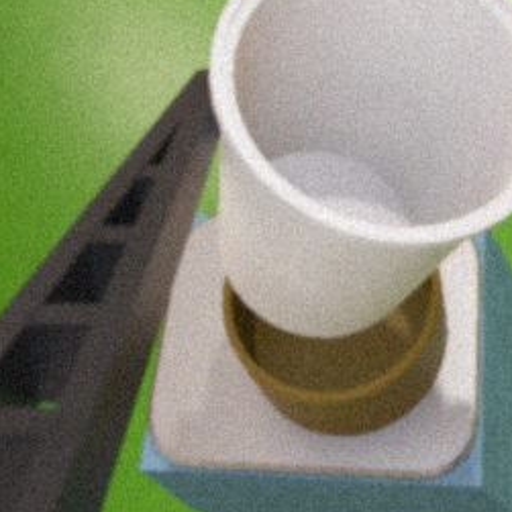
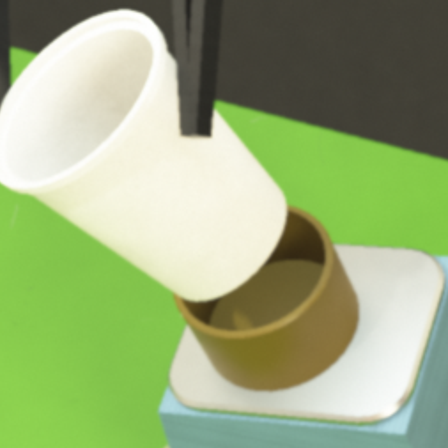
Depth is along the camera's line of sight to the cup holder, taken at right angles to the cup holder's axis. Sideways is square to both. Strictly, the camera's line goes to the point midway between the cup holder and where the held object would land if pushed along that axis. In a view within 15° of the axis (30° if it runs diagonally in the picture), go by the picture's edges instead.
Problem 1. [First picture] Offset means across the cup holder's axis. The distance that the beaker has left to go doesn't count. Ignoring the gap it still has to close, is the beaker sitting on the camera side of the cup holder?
No
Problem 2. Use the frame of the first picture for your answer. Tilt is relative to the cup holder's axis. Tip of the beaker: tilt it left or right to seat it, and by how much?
Right by 18°
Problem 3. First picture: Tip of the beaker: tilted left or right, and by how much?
Left by 18°
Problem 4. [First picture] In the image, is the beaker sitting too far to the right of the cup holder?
Yes
